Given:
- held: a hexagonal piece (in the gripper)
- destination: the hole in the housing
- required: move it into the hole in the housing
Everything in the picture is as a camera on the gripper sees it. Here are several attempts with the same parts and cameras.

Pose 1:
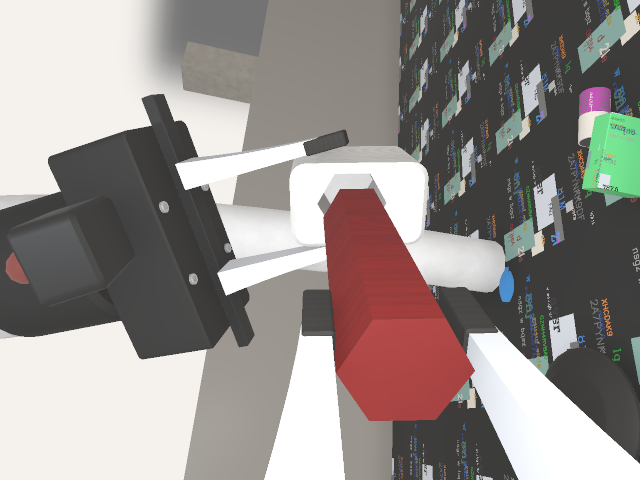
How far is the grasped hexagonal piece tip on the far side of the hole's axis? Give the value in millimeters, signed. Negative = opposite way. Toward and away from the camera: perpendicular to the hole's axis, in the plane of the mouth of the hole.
0.0

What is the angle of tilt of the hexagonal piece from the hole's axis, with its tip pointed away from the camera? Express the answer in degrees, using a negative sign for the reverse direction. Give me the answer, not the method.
0

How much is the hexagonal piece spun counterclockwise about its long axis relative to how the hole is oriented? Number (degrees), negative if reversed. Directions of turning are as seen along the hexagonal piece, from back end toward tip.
0

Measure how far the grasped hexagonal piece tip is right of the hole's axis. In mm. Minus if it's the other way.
0.0

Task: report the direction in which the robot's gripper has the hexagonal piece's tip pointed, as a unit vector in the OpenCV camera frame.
[-0.01, -0.35, 0.94]

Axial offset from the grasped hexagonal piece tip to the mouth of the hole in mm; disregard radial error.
17.8 mm

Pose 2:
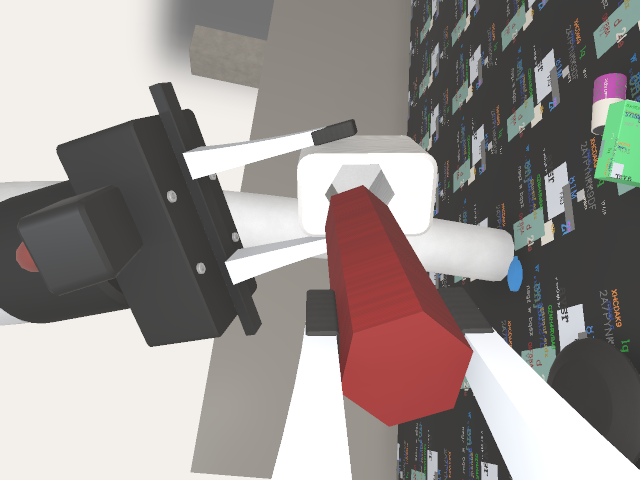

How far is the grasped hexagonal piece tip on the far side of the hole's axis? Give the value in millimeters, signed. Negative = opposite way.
2.2

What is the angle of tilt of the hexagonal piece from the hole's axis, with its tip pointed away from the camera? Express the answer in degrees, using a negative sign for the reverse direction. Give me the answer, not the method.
1

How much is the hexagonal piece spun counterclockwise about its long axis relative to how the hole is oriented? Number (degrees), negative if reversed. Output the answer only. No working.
19

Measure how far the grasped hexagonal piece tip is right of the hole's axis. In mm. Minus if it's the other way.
-3.4

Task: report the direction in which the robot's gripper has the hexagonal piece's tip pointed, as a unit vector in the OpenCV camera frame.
[-0.01, -0.35, 0.94]

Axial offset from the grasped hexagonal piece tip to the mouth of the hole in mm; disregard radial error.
18.0 mm

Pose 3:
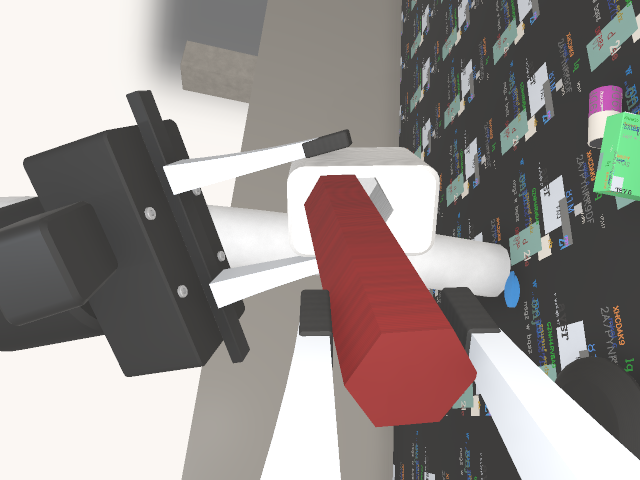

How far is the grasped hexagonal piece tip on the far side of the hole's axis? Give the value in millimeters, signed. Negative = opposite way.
-5.0

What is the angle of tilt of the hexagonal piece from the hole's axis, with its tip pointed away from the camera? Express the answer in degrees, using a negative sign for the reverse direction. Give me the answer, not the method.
-6

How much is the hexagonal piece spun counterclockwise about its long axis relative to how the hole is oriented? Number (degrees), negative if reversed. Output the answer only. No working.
0

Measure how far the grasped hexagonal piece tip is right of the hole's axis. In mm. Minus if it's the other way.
-5.4

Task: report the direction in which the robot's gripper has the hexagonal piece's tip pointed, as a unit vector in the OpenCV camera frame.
[-0.11, -0.42, 0.90]

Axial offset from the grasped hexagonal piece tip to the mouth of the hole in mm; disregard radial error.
2.1 mm

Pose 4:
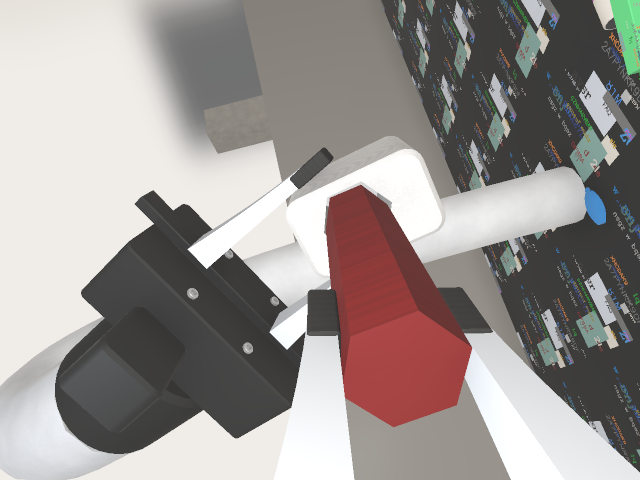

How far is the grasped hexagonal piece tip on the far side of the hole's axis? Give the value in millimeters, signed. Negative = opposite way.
-2.0

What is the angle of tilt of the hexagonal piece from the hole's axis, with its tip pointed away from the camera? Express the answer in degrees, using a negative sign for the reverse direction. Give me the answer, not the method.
-1

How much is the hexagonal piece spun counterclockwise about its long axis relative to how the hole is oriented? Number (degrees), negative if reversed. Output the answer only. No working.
-2

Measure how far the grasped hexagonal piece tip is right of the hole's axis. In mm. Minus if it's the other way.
-0.4

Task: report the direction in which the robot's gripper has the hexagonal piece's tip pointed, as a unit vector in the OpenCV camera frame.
[-0.01, -0.35, 0.94]

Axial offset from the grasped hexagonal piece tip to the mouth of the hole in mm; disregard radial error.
5.0 mm
